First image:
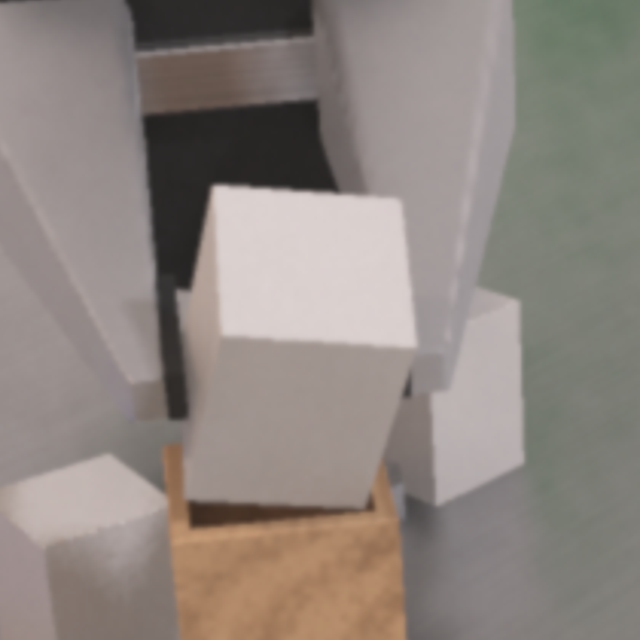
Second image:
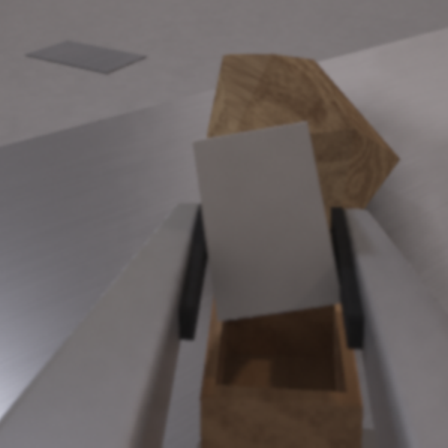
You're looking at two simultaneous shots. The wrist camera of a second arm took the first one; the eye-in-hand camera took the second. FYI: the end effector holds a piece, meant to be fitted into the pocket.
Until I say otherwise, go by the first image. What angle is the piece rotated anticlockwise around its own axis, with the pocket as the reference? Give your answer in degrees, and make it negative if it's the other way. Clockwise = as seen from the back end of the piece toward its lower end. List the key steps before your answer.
Across its lower end, its midline runs from [181, 427] to [358, 436]
Matched to the pocket, that would run from [181, 427] to [358, 436]
So it's rolled about 0°
So: 0
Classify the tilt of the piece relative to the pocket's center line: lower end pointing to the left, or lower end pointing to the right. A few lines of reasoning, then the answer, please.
Lower end at [270, 431]
20 mm back along its center line: [298, 322]
If it were straight, that would be at [257, 270]
The difference has a component of 36.8 px to the right
At about 9.0 px/mm, that's 36.8 / 9.0 = 4.1 mm
Its back end leans asin(4.1 / 20) = 12° that way, so its lower end points to the left
So: left
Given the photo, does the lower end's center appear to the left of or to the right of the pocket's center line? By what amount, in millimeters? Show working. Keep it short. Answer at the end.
Lower end at [270, 431], pocket at [276, 479]
Gap along the axis ≈ 7.0 mm
Pushed straight in, it lands at [274, 485]
Its miss has a component of 1.8 px to the left
Scale that way ≈ 8.47 px/mm
Offset = 1.8 / 8.47 = 0.2 mm
So: 0.2 mm left
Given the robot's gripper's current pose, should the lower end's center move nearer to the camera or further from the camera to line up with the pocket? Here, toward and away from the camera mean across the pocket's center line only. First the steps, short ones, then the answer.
The first image: lower end at [270, 431], pocket at [276, 479]
The second image: lower end at [281, 301], pocket at [279, 340]
Let g be the gap along the axis, d the offset away from the first image's camera, and s the offset to the right in the first image
s ≈ -0.2 mm
In the first image it looks 5.6 mm out along the axis: 0.9 g + 0.44 d = 5.6
In the second image it looks 6.2 mm out along the axis: 0.76 g - 0.65 d + 0.01 s = 6.2
Solving: g = 6.9 mm, d = -1.4 mm
So: further
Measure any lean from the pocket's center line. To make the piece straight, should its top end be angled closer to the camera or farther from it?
It should be angled farther from the camera.
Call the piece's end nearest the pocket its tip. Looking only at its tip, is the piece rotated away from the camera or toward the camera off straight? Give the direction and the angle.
Away from the camera, 29°
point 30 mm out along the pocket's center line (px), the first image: [256, 240]
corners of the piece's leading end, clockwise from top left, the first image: [178, 356], [351, 366], [364, 509], [184, 500]
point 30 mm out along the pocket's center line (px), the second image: [281, 188]
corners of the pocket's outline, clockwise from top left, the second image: [224, 297], [334, 302], [346, 392], [215, 384]
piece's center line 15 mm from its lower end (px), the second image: [267, 214]
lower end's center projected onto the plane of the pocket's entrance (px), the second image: [281, 334]
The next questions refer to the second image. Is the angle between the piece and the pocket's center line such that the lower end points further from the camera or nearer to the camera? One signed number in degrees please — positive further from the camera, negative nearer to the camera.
-29
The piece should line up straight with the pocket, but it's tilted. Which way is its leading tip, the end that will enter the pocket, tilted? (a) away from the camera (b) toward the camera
b
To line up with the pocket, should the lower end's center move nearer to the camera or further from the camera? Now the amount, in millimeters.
1.5 mm nearer
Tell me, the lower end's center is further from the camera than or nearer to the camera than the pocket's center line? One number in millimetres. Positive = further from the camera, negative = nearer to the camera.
1.5
